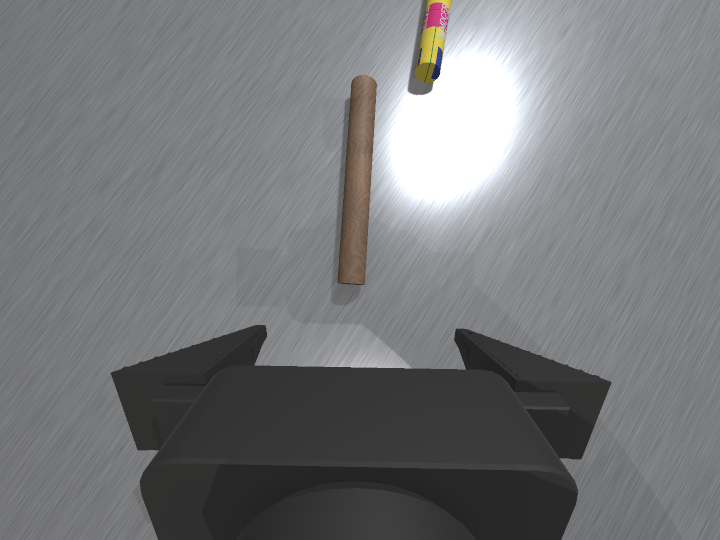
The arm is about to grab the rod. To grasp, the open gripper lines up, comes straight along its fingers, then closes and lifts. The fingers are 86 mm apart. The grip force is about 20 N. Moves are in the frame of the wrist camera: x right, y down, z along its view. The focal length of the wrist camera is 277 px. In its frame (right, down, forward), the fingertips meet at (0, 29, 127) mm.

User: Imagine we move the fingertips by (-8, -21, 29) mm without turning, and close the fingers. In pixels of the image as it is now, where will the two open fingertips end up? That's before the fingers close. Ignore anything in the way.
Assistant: (269, 281) and (422, 284)

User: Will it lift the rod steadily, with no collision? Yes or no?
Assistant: No

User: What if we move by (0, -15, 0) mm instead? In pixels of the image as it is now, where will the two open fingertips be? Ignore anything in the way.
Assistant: (266, 297) and (454, 300)

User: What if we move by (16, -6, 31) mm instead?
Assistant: (313, 308) and (465, 311)
